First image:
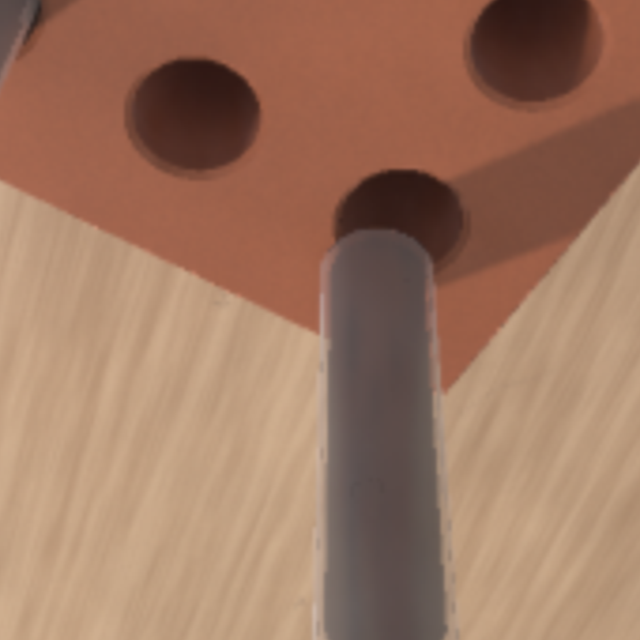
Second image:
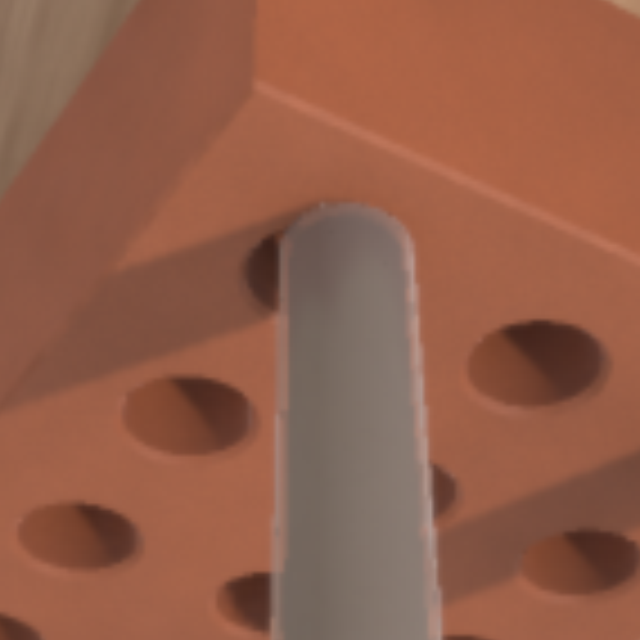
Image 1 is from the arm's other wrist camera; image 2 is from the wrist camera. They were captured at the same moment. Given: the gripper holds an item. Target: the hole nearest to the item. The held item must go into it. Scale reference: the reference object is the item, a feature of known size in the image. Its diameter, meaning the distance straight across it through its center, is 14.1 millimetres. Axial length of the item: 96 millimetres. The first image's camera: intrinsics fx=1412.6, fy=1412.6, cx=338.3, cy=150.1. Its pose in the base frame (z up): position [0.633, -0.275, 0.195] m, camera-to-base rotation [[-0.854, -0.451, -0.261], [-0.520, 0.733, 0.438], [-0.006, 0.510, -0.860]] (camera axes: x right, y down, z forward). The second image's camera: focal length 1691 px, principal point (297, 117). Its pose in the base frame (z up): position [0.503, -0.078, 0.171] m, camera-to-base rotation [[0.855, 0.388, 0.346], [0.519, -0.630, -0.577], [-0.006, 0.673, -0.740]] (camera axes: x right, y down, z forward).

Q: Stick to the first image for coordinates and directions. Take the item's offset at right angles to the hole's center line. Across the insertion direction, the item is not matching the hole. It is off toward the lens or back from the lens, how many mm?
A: Back from the lens, 5.6 mm.
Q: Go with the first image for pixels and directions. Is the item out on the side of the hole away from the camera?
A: Yes
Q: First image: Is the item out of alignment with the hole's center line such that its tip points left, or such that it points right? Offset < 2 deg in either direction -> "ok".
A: ok
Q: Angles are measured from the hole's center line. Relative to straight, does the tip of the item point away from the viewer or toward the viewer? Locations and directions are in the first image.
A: toward
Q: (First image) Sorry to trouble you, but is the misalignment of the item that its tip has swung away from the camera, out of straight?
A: No
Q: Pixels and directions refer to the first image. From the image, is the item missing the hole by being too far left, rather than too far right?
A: Yes
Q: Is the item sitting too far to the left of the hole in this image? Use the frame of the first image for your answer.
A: Yes
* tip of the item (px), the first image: (377, 266)
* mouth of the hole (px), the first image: (401, 225)
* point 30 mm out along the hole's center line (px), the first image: (410, 380)
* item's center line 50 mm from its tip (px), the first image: (384, 599)
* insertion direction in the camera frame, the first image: [0.01, -0.51, 0.86]
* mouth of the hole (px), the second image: (317, 279)
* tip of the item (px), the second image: (346, 248)
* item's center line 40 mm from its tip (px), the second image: (354, 549)
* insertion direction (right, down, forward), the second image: [0.01, -0.67, 0.74]
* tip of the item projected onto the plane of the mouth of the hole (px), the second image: (346, 243)
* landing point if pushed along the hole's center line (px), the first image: (376, 263)
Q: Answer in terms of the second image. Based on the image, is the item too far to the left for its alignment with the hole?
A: No
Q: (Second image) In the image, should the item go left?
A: Yes
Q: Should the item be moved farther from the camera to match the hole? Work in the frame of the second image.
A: Yes
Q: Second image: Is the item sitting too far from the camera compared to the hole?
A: No
